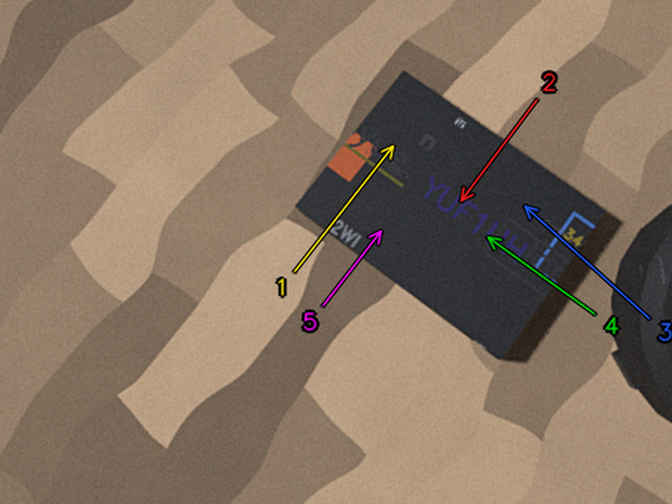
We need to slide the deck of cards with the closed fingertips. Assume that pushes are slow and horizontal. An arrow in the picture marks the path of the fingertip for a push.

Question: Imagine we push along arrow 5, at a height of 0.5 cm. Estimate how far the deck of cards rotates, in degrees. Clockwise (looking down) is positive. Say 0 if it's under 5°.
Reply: 16

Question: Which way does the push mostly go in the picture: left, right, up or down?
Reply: up

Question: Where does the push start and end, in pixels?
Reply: From (323, 305) to (380, 231)
